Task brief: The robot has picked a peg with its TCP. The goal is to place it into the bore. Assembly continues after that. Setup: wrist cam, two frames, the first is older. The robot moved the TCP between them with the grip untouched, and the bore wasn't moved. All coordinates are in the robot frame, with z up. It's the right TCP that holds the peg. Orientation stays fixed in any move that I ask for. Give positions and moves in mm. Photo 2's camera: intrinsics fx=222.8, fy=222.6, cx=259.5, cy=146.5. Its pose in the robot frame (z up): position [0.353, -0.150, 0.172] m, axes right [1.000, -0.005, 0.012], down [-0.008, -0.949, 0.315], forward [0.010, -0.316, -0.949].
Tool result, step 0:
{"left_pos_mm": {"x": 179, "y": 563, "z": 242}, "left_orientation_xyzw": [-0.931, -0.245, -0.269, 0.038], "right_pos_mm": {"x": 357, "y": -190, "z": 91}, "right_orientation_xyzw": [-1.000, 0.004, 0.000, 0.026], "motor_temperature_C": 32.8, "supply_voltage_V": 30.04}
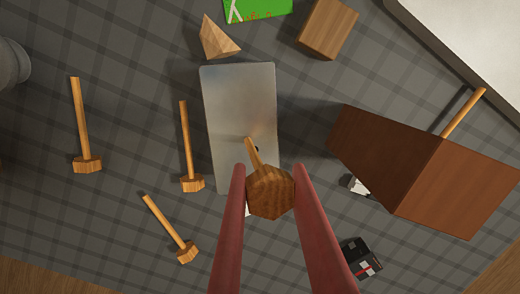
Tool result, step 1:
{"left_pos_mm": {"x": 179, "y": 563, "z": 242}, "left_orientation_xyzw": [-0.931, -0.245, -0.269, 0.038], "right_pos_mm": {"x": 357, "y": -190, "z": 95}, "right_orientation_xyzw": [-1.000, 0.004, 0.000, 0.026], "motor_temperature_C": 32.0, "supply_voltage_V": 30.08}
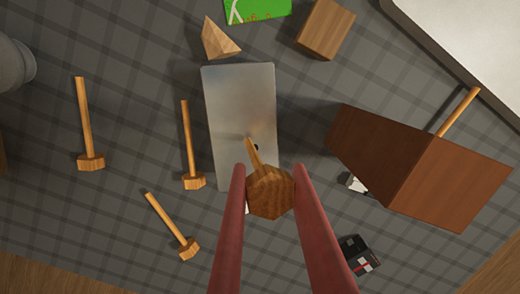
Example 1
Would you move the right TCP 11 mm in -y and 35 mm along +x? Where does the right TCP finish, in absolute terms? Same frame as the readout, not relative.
{"x": 392, "y": -201, "z": 95}

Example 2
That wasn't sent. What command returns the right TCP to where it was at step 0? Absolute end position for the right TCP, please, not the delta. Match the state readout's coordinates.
{"x": 357, "y": -190, "z": 91}
